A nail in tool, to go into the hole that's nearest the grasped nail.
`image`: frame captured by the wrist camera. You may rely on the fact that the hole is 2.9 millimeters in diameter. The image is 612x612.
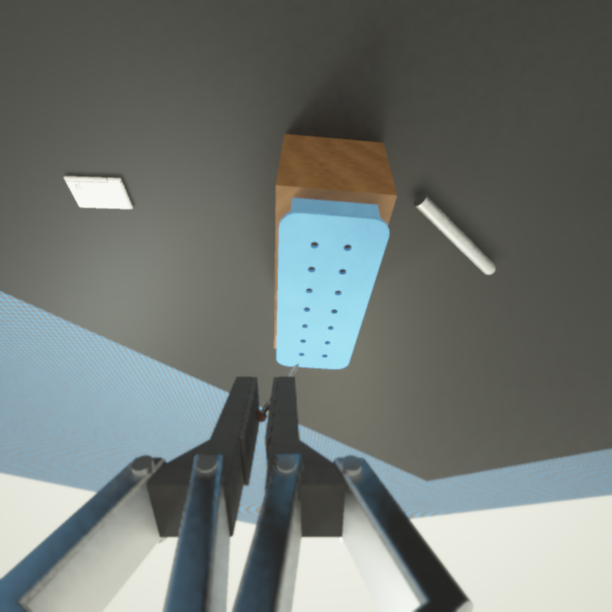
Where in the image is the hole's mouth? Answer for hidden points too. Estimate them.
(304, 326)
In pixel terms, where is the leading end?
(298, 363)
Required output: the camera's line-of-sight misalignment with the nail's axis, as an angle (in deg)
38°
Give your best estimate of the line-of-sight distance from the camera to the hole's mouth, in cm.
15.5 cm
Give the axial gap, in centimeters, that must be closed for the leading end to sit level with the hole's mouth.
1.91 cm
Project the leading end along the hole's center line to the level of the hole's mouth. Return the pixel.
(300, 326)
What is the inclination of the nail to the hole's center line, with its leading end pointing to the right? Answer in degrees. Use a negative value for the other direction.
+20
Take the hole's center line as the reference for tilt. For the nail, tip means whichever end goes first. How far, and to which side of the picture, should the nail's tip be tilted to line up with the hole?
20° to the left
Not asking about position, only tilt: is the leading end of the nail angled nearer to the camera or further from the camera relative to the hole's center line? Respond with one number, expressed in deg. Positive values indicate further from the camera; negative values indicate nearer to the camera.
+26
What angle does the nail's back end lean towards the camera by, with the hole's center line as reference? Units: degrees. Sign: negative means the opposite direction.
+26
